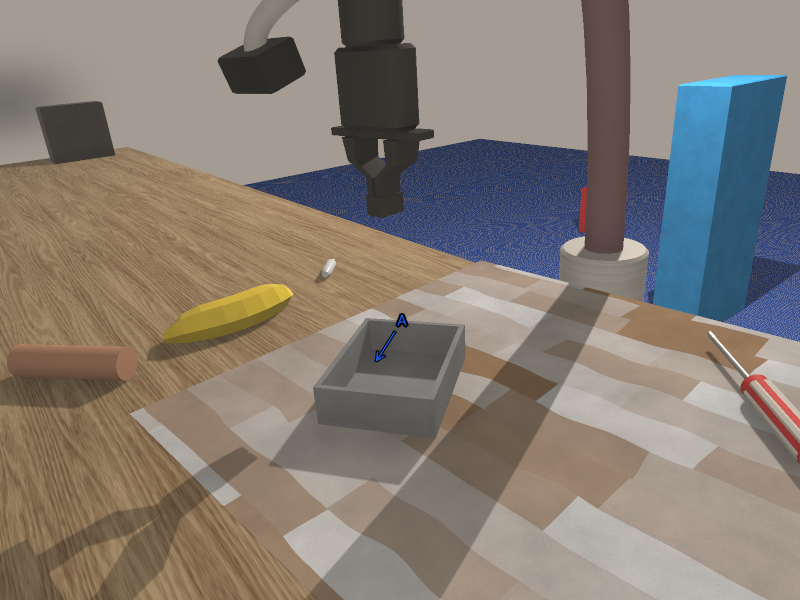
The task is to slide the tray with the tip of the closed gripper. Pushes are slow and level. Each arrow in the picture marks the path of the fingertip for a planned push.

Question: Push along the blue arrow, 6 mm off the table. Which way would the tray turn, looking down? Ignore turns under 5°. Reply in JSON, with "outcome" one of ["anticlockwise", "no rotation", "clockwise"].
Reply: {"outcome": "anticlockwise"}
